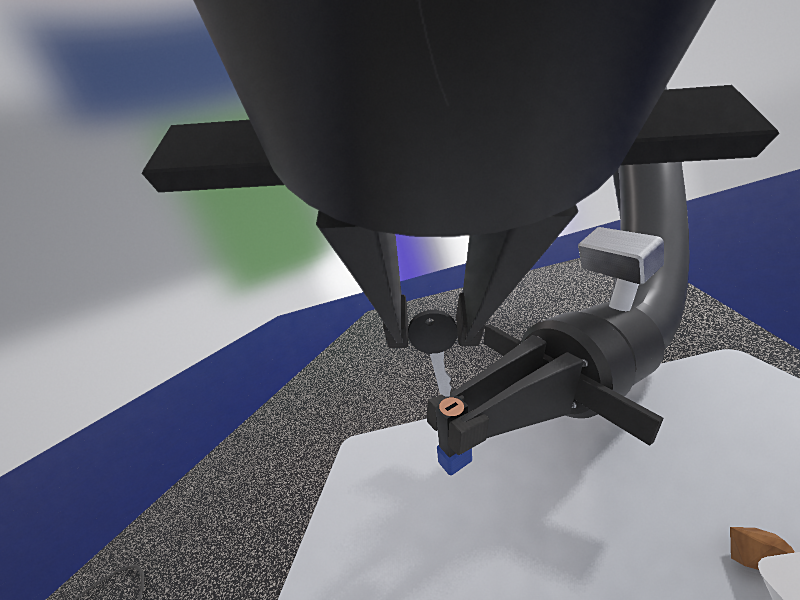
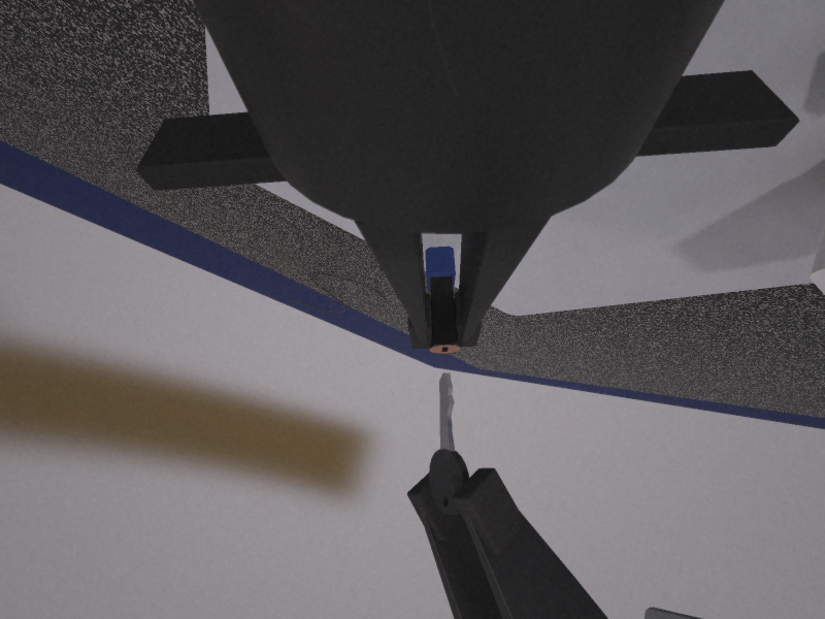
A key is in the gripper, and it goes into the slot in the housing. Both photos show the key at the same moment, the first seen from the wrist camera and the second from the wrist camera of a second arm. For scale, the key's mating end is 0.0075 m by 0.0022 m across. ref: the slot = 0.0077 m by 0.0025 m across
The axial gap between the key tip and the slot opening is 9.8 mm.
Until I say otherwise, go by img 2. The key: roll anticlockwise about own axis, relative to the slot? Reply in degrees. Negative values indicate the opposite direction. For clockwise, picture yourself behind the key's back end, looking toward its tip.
-33.7
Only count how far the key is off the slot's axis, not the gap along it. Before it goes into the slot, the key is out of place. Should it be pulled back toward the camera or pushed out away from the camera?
Pulled back
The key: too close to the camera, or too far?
Too far
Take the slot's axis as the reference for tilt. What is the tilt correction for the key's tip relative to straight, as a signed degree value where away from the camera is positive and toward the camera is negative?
+6.7°
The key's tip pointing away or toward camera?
toward
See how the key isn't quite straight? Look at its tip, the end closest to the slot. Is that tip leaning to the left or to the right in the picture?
Right
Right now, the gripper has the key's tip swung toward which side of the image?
Right
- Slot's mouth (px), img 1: (451, 406)
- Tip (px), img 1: (447, 394)
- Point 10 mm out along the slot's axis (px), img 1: (450, 392)
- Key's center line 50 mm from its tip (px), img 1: (429, 317)
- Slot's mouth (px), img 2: (445, 349)
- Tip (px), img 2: (446, 373)
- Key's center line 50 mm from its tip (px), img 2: (448, 504)
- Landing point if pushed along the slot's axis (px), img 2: (445, 350)
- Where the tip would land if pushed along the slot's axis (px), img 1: (448, 408)
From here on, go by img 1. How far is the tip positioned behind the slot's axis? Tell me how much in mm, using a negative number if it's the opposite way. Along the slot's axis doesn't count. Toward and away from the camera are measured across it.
-1.2
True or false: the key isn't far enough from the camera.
True
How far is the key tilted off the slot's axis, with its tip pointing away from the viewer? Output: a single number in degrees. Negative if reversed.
2.1
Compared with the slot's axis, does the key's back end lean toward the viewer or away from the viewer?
Toward
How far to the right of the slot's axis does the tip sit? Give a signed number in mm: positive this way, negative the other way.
-1.6
